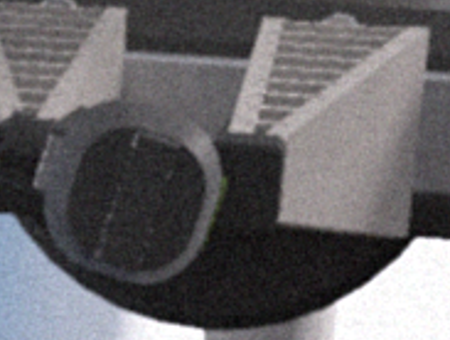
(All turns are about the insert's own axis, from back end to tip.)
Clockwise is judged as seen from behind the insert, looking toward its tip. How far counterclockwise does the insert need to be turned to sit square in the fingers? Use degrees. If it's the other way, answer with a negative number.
-14

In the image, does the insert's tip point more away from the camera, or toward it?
Toward
